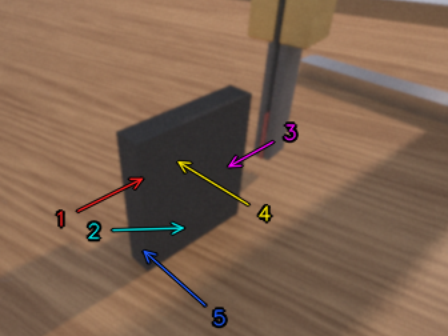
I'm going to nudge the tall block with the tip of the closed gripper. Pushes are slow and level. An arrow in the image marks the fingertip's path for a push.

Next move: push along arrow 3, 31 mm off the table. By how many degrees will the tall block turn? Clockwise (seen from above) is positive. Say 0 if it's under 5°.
0
